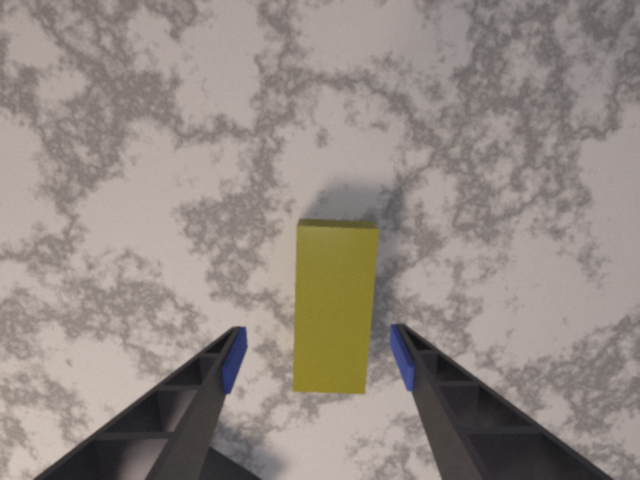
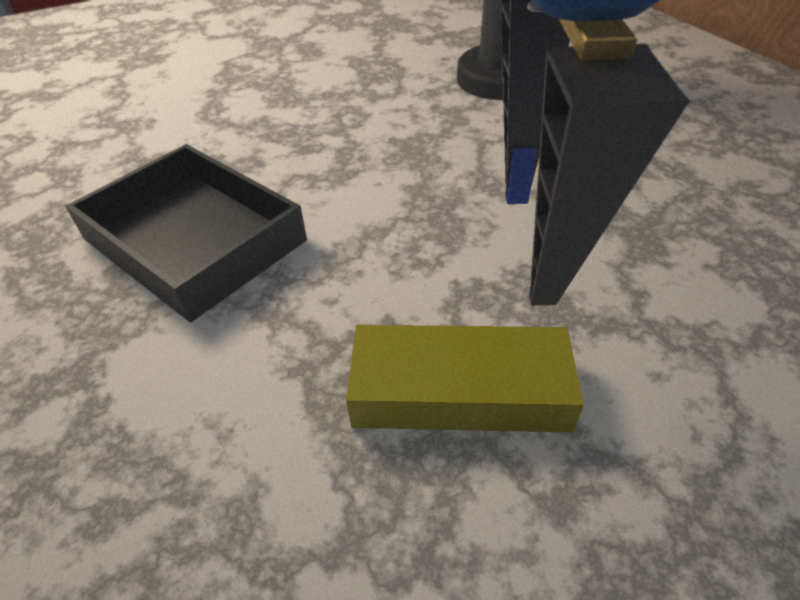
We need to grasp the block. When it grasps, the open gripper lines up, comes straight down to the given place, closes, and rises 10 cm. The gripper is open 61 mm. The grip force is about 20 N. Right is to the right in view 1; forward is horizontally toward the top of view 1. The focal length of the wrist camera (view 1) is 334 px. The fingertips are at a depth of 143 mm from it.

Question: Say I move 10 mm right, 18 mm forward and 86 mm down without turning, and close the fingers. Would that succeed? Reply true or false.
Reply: true

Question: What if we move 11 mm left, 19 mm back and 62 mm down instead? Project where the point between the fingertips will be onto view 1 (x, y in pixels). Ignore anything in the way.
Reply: [301, 311]

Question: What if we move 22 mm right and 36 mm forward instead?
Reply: [373, 255]

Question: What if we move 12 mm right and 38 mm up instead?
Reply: [357, 398]

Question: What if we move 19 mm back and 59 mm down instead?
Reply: [318, 314]
